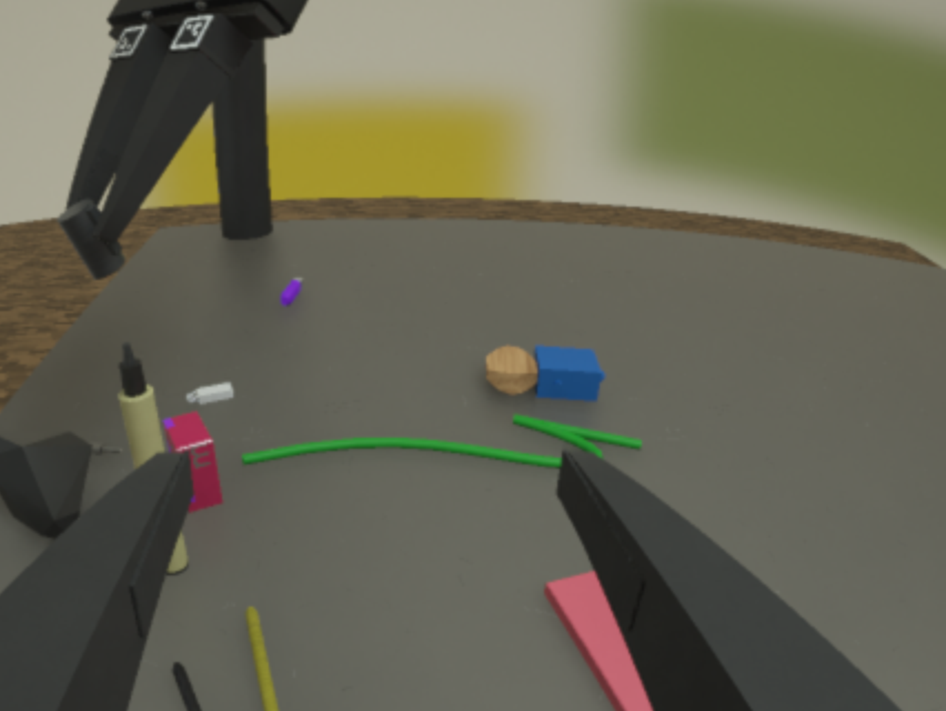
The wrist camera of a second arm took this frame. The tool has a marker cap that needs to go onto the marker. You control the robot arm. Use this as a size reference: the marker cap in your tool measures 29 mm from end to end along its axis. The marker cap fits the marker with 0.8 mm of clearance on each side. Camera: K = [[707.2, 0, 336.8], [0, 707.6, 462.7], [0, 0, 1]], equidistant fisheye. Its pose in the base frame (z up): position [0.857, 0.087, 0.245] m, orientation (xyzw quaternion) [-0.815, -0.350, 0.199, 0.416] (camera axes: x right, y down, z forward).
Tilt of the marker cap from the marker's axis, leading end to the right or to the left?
right
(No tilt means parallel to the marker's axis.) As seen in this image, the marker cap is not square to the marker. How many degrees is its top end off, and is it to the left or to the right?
21 degrees, to the left
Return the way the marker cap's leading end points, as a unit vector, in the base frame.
[0.09, 0.34, -0.93]
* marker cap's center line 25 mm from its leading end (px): (78, 217)
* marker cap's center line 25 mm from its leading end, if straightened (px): (100, 208)
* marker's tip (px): (126, 343)
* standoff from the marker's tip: 32 mm
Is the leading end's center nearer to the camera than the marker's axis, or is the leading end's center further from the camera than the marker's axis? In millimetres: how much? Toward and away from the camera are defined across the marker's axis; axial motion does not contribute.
Unclear from this view: somewhere between 5 mm nearer and 6 mm further. A closer look or another angle would help.
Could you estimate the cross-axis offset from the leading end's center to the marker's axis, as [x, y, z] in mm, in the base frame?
[3.7, -0.5, 0.0]
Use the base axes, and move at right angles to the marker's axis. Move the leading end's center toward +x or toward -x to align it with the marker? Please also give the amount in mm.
+x, 4 mm
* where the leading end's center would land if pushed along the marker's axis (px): (123, 341)
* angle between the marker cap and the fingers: 59°
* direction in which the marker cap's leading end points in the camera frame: [0.34, 0.66, 0.67]
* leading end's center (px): (109, 268)
